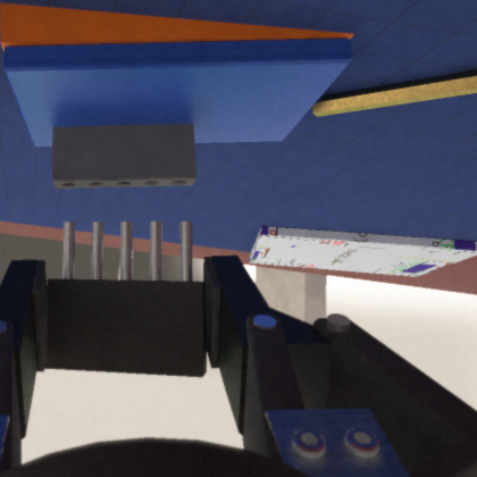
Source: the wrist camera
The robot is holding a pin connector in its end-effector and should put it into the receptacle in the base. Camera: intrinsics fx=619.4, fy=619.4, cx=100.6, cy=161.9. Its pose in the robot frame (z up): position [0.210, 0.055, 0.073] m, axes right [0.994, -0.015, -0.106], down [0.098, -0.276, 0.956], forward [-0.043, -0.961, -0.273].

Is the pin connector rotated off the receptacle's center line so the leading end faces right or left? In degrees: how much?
Right, 3 deg
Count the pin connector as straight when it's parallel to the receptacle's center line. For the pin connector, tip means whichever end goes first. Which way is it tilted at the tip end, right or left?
right
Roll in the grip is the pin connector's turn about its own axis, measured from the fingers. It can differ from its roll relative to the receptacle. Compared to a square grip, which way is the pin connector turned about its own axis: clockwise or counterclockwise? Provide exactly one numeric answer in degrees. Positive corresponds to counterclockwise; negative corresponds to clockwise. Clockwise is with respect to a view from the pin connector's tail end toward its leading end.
13
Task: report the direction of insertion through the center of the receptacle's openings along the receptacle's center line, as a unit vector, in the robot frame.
[-0.13, 0.00, -0.99]
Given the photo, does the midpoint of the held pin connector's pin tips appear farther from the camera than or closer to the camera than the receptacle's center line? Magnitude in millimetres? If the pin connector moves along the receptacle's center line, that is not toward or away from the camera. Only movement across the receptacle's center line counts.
Closer, 8.8 mm
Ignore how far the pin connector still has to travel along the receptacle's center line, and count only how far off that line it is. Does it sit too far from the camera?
No.
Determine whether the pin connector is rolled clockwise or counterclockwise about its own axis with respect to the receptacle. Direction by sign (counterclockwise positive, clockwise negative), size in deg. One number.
13
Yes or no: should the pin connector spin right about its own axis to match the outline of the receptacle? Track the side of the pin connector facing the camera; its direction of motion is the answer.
Yes
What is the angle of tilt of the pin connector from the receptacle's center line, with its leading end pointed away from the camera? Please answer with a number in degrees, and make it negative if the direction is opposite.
-4
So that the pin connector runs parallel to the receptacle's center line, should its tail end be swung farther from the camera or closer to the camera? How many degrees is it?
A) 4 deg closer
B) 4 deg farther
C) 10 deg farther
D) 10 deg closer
A
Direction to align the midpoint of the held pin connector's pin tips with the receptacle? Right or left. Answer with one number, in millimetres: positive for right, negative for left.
-0.4
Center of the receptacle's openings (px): x=124, y=183
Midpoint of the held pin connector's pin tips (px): x=126, y=222
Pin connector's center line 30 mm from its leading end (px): x=125, y=337
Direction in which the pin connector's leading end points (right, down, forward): [0.02, -0.98, 0.20]
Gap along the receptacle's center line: 12.9 mm
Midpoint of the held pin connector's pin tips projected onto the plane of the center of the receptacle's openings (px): x=125, y=175
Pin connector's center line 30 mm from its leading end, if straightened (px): x=130, y=337
